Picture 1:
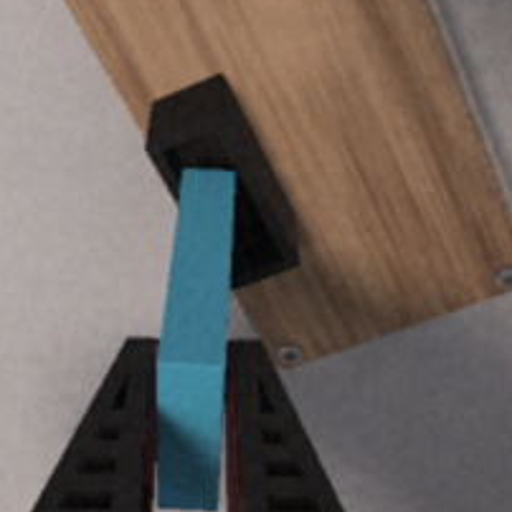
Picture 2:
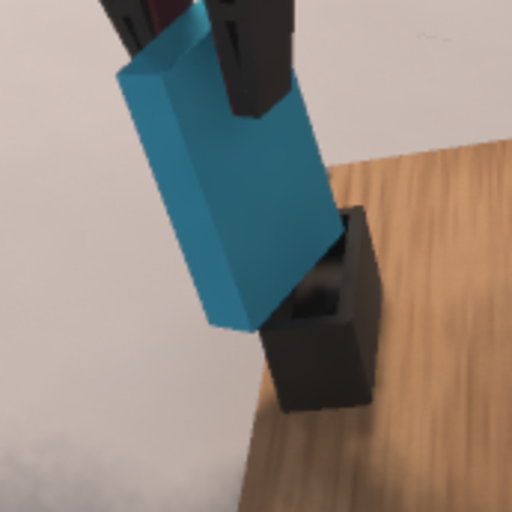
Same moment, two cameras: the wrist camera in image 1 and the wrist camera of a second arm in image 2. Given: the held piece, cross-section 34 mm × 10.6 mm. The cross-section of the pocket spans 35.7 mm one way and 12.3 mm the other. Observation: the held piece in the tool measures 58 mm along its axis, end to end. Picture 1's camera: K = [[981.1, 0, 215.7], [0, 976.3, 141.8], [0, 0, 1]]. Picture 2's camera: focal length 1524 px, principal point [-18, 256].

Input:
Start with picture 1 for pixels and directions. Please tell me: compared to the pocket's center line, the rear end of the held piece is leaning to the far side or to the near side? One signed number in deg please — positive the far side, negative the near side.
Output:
2

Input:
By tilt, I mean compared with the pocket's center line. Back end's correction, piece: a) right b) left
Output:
a

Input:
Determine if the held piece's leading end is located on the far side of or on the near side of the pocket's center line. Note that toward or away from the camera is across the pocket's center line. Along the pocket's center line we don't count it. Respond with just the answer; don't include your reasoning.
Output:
far side

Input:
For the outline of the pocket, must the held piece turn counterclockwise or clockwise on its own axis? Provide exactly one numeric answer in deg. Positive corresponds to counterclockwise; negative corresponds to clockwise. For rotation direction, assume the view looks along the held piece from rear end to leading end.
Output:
27
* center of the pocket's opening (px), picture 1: [224, 207]
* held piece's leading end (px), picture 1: [207, 236]
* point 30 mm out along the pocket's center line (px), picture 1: [224, 292]
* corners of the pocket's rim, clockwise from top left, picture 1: [161, 151], [215, 129], [284, 259], [234, 279]
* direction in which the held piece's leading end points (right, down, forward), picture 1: [0.04, -0.51, 0.86]
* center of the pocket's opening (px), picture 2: [312, 265]
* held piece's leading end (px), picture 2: [278, 278]
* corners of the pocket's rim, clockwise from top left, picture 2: [291, 222], [349, 213], [337, 314], [273, 321]
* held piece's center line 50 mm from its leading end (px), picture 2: [204, 61]
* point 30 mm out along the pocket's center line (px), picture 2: [279, 137]
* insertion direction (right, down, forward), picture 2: [0.32, 0.82, 0.47]
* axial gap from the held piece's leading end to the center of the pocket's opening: 1.0 mm
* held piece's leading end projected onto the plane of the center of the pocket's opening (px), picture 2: [279, 282]
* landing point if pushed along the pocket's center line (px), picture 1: [207, 233]

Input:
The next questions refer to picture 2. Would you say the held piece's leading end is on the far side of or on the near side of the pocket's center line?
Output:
near side

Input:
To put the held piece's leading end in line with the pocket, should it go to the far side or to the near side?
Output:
far side

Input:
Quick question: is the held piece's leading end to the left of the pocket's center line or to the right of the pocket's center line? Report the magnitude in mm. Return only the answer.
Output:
left, 7.2 mm

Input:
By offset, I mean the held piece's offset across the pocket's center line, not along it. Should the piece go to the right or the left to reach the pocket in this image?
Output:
The right

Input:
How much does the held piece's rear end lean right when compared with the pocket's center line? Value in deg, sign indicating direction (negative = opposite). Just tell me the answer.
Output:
-3
